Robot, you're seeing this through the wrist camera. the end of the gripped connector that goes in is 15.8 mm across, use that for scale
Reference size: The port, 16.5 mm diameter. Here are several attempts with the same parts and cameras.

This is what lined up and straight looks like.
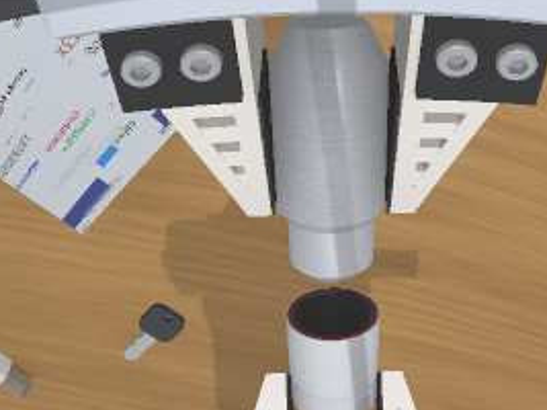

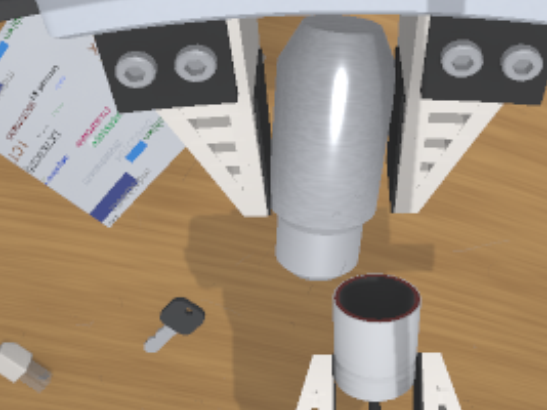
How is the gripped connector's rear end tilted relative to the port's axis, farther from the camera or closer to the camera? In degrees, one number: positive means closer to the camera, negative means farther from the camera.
2.0
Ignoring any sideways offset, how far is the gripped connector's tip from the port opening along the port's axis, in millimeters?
14.1 mm

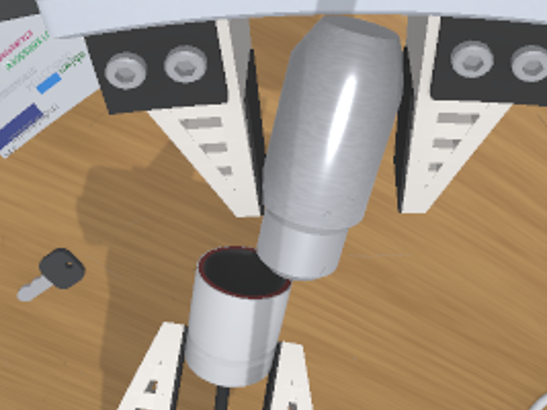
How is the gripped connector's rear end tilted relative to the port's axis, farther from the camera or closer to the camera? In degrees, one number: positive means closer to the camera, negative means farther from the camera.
0.0
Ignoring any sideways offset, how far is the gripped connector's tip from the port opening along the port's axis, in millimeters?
3.8 mm

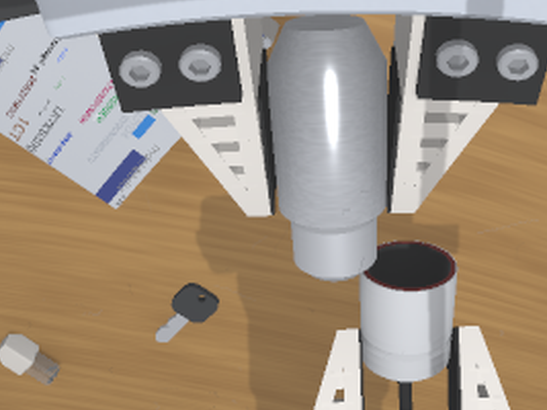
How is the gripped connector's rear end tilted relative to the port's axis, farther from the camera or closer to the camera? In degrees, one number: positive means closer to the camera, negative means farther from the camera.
1.1
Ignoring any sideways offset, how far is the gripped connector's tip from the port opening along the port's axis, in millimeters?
0.3 mm

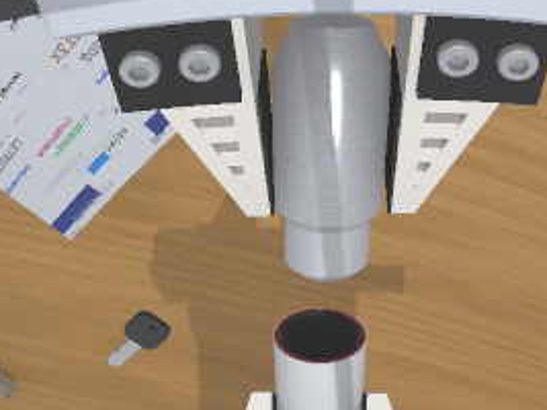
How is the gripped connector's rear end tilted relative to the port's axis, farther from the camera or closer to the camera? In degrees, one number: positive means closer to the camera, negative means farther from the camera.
0.0
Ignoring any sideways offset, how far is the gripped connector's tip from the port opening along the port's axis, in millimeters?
14.8 mm

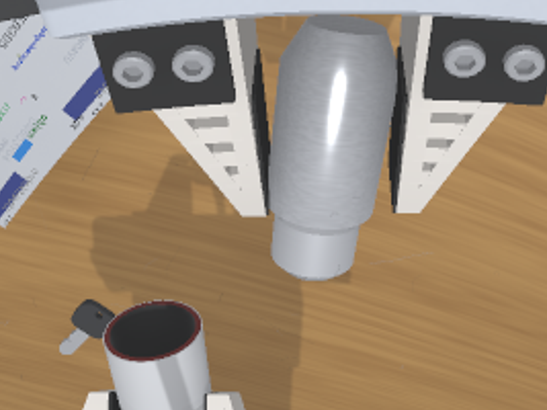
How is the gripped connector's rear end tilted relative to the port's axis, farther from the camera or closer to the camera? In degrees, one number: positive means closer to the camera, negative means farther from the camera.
2.5
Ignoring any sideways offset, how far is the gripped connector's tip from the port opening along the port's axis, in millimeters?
5.3 mm

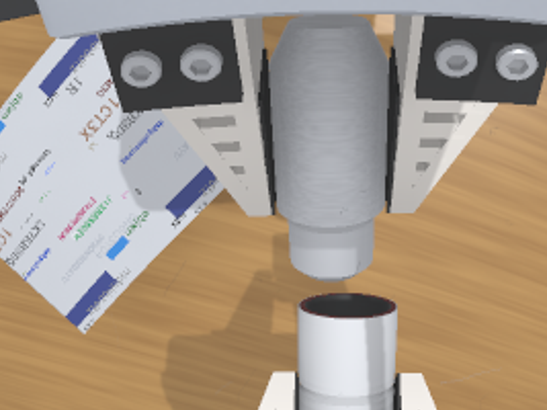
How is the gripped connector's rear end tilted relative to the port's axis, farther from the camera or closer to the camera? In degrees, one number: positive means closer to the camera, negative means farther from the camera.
19.7
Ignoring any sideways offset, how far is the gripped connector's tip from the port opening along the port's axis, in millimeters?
6.7 mm

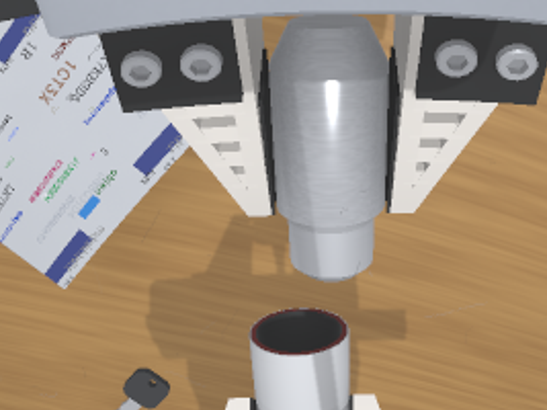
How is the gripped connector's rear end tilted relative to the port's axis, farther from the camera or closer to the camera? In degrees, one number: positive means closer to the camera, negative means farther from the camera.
8.3
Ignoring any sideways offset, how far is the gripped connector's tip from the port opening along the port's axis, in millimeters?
9.7 mm
